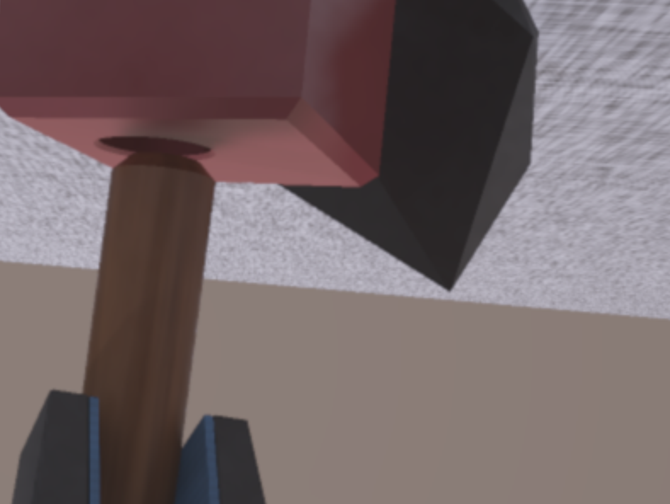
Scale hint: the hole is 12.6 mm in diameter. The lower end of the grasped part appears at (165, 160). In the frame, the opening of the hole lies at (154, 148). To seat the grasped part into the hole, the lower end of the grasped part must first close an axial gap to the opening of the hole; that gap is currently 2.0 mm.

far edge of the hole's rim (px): (153, 158)
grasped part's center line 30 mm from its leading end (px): (129, 440)
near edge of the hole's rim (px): (155, 138)
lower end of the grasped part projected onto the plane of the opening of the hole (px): (167, 141)
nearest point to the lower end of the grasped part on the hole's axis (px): (152, 166)
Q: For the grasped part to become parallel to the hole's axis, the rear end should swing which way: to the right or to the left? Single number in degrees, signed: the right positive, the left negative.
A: 2
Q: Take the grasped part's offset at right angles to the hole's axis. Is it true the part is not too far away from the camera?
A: Yes
